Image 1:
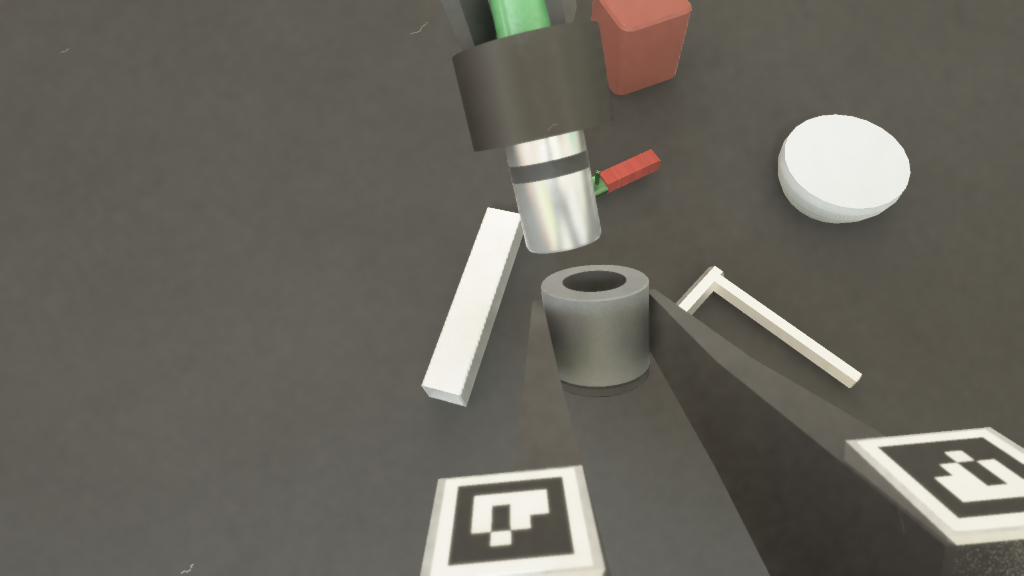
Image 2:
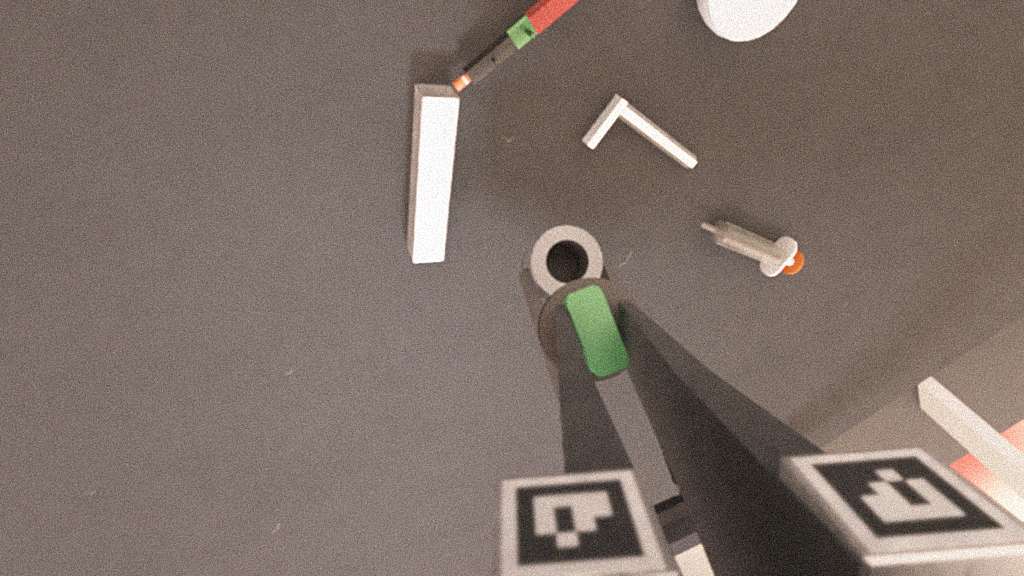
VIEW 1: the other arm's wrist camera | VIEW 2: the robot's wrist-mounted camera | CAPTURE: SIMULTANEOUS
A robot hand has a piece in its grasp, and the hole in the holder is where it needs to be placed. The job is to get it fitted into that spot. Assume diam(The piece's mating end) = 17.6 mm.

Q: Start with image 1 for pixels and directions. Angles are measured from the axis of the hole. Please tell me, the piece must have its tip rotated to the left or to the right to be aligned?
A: To the left.
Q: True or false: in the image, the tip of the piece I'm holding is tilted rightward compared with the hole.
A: True
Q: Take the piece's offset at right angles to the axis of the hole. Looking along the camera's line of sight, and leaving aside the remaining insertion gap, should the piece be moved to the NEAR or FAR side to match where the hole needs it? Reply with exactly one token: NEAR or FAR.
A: FAR
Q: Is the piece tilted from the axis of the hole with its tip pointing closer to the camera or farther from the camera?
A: Closer
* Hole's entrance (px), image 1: x=594, y=280
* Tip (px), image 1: x=564, y=242
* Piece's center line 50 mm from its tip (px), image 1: x=517, y=8
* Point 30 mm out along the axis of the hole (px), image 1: x=589, y=173
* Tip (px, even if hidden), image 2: x=577, y=325
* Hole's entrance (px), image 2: x=567, y=261
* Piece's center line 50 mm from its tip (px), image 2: x=594, y=330
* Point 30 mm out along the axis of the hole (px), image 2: x=585, y=253
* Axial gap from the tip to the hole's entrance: 18.6 mm
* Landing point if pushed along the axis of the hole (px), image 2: x=566, y=324
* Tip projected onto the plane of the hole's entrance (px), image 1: x=569, y=315
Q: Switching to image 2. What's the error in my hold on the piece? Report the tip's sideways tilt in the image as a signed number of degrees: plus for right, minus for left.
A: 8°
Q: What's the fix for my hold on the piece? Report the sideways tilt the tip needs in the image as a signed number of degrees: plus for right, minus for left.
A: -8°
